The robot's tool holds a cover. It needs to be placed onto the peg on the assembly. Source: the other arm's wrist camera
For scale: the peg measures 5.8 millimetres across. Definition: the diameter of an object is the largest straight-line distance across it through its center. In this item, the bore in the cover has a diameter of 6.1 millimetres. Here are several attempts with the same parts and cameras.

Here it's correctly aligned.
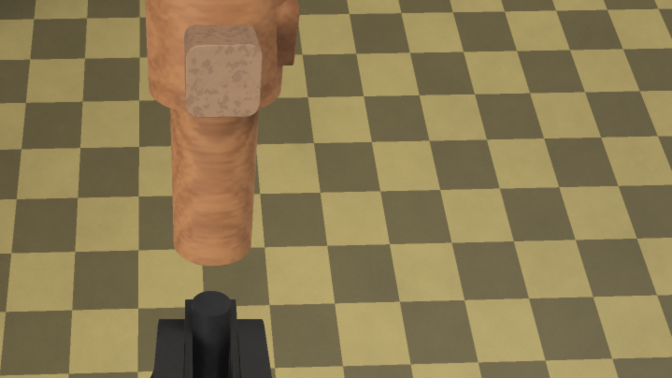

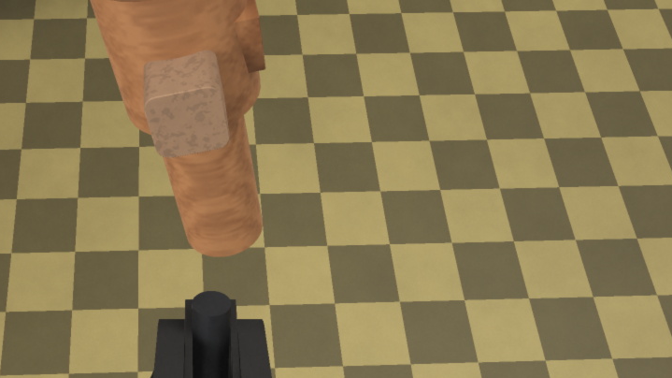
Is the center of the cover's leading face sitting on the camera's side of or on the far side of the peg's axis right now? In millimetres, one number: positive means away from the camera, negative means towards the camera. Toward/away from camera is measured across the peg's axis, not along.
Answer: 1.7

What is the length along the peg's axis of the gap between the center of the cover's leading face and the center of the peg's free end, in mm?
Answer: 12.0

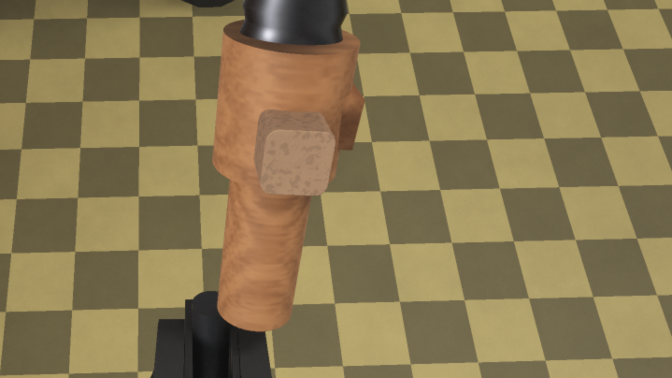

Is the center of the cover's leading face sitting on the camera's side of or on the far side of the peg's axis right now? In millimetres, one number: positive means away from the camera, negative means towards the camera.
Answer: -1.9

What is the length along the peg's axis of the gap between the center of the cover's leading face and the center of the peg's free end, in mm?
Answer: 0.7

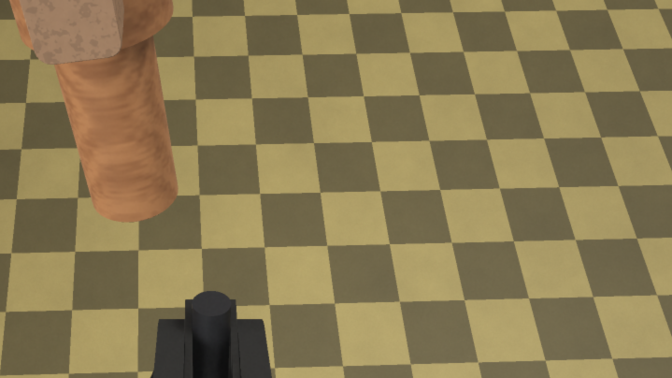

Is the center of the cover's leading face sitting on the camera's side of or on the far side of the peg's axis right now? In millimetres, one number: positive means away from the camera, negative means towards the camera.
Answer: -4.4

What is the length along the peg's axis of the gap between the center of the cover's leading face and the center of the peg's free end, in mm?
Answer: 21.4

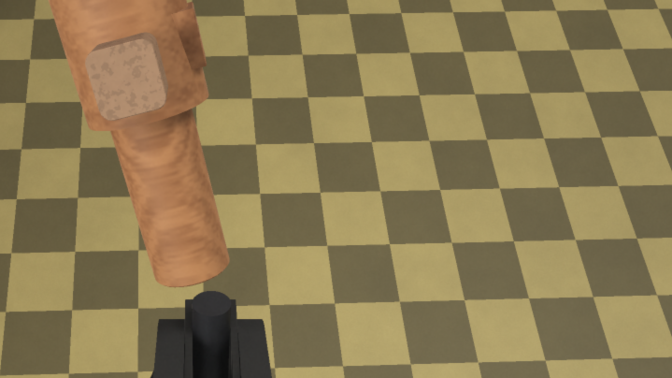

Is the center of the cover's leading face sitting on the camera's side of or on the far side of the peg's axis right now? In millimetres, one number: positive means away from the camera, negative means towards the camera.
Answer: -1.6

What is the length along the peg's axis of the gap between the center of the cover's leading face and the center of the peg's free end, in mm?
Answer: 7.5

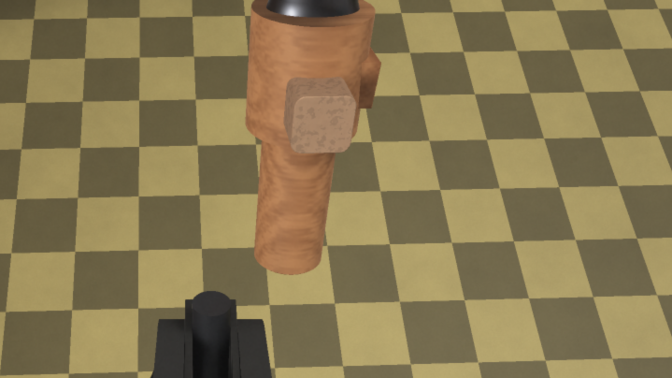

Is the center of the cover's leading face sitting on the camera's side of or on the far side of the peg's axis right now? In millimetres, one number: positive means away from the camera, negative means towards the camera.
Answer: 12.7

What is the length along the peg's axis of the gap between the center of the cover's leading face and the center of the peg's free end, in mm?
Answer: 0.2
